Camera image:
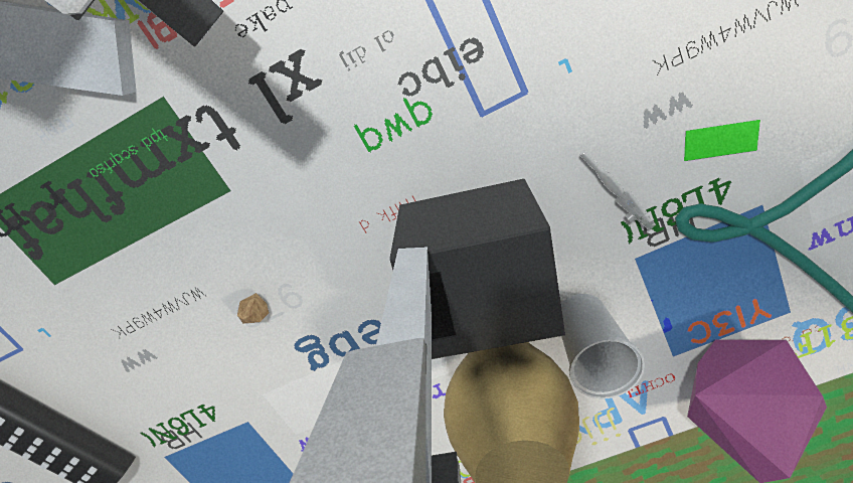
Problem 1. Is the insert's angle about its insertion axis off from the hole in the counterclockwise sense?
No.
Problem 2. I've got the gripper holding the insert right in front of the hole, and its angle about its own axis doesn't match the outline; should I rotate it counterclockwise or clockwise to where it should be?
Rotate it 10° counterclockwise.
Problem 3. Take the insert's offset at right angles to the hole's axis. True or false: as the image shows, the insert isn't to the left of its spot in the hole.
False
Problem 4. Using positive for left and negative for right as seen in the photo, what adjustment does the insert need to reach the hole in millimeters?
-8.2 mm
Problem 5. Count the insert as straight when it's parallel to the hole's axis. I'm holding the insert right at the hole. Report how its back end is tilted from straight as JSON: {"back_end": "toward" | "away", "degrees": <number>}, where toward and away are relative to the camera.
{"back_end": "toward", "degrees": 9}
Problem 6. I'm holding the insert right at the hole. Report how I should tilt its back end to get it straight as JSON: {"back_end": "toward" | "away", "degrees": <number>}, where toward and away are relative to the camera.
{"back_end": "away", "degrees": 9}
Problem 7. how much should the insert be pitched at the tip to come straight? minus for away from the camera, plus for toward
+9°
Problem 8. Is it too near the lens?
Yes
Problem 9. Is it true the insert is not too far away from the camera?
Yes
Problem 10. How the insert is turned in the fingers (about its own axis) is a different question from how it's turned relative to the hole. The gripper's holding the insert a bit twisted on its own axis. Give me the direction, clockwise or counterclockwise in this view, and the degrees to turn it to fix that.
Counterclockwise, 10°
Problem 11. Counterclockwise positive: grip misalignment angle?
-10°
